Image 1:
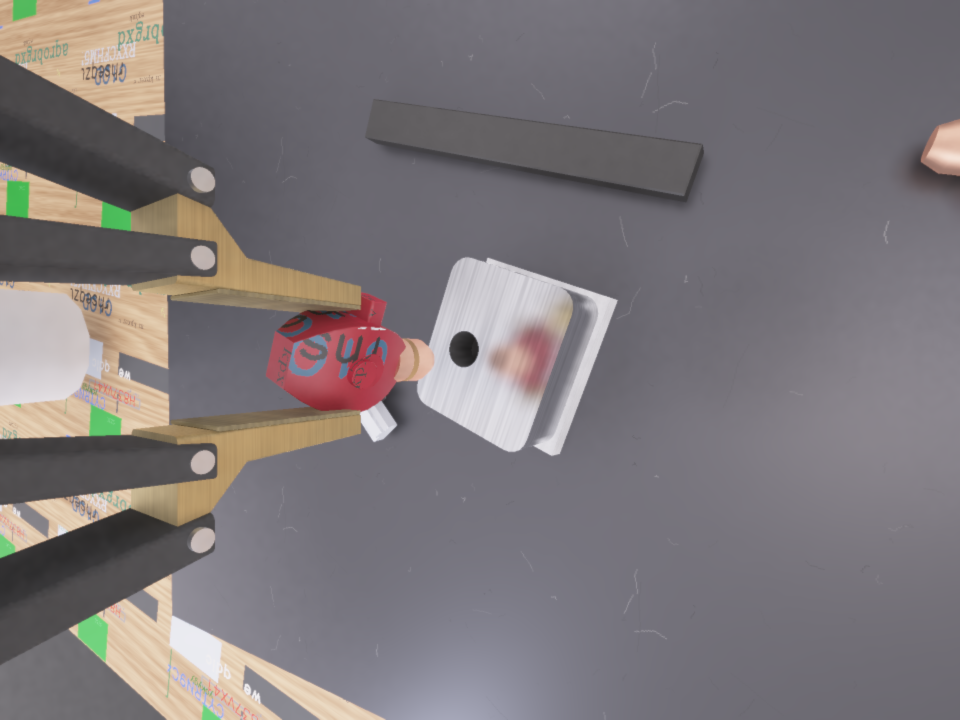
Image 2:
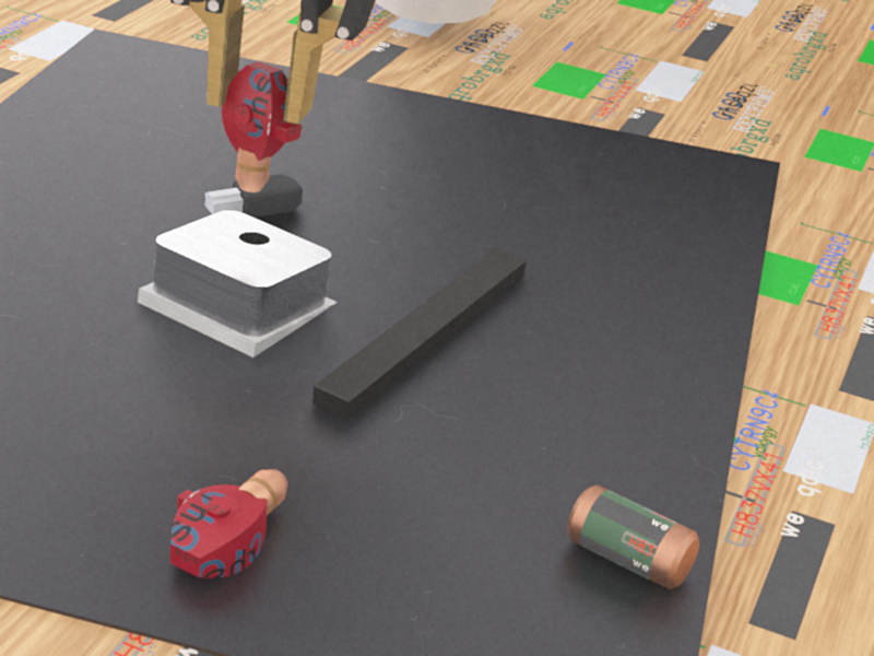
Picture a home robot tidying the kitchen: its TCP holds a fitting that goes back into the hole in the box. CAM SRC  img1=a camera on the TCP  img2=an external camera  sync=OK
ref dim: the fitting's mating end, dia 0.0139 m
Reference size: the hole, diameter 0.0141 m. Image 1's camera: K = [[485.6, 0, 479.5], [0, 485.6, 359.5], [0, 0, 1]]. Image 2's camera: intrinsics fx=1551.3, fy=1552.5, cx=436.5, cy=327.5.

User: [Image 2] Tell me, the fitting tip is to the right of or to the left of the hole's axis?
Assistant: Left
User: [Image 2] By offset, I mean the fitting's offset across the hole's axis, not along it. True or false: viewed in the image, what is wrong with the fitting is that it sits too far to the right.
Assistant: False
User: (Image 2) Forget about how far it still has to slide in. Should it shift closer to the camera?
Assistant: Yes
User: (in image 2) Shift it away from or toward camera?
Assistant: Toward
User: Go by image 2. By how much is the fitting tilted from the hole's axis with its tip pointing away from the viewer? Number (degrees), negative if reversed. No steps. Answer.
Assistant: -2
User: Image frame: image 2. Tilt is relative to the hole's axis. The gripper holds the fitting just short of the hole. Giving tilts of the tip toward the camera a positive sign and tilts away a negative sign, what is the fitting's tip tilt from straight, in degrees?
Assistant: +2°
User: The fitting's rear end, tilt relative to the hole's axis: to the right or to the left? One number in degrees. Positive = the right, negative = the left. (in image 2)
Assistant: 0
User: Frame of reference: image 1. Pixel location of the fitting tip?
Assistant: [424, 359]
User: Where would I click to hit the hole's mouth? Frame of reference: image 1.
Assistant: [463, 349]
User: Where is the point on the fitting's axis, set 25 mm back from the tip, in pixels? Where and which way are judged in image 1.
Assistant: [368, 359]
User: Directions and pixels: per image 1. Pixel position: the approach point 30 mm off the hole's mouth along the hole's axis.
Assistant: [410, 347]
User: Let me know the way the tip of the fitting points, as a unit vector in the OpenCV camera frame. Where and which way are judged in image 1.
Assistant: [0.59, 0.00, 0.81]
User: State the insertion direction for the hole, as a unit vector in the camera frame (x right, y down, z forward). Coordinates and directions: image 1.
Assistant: [0.56, 0.00, 0.83]
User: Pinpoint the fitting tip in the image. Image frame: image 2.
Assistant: [250, 188]
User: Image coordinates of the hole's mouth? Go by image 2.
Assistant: [254, 238]
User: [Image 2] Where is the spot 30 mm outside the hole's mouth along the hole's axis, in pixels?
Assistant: [261, 175]
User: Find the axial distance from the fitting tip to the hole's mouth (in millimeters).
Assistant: 23.0
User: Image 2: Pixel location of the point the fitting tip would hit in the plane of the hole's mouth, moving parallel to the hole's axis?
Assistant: [245, 236]
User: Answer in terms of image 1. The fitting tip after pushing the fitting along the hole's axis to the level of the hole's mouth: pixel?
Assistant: [463, 359]
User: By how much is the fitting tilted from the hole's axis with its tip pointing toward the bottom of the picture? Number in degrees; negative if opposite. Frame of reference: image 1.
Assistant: 0
